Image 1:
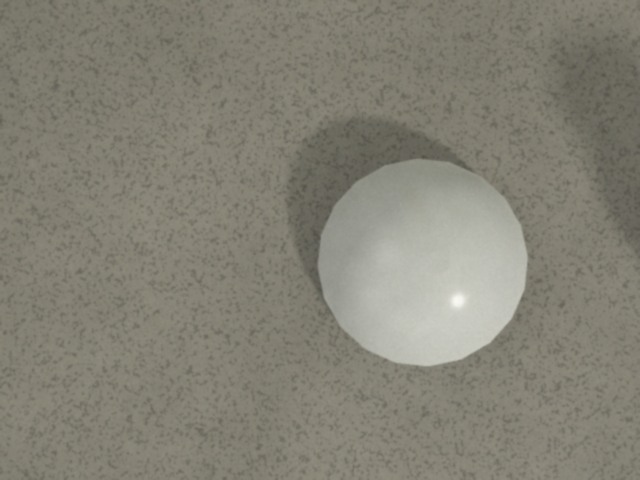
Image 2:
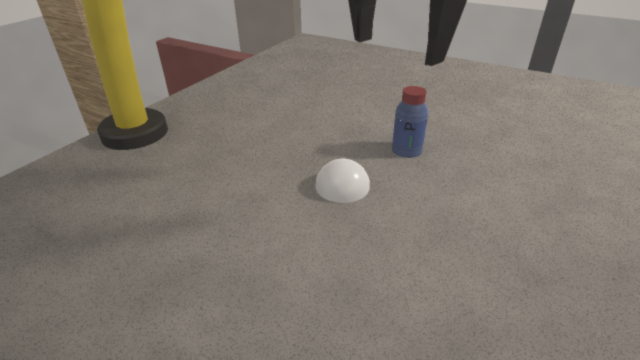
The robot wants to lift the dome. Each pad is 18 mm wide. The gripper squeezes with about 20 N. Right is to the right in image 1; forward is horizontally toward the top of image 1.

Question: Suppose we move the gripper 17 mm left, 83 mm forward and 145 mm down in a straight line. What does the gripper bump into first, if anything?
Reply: The dome
